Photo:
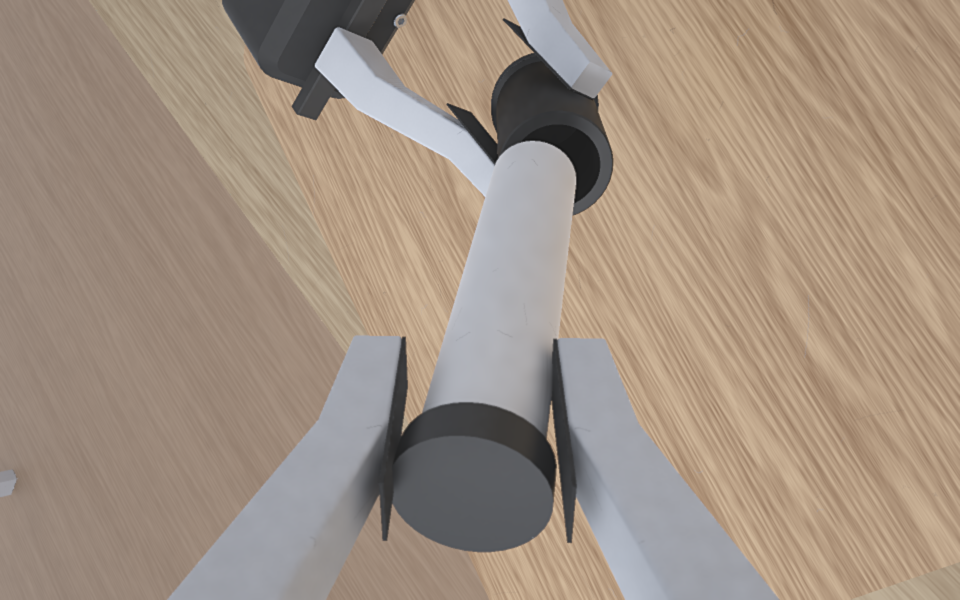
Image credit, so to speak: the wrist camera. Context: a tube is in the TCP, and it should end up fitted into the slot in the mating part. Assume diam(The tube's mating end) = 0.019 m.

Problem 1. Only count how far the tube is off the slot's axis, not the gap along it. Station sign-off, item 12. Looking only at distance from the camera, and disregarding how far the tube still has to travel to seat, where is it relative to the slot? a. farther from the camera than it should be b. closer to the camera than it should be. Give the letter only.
b

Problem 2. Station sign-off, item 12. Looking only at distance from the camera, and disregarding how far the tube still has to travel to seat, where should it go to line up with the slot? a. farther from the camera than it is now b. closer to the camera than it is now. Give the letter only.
a

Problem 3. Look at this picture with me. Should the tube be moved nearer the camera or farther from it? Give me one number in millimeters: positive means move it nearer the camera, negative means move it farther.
-2.2 mm

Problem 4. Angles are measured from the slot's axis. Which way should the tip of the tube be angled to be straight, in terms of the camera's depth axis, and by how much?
Away from the camera, 3°

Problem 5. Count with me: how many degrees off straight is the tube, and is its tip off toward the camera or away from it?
3 degrees, toward the camera.

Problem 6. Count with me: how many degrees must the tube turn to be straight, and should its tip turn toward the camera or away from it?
3 degrees, away from the camera.

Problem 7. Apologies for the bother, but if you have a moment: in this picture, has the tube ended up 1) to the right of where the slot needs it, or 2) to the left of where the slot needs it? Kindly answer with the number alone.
2

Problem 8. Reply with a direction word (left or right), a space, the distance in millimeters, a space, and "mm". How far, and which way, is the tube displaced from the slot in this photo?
left 5.3 mm

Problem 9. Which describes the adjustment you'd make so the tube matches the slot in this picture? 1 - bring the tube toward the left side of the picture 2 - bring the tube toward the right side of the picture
2

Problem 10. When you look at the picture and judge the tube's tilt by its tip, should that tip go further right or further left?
The tip should go further left.

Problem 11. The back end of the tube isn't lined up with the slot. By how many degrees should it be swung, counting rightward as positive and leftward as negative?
+9°
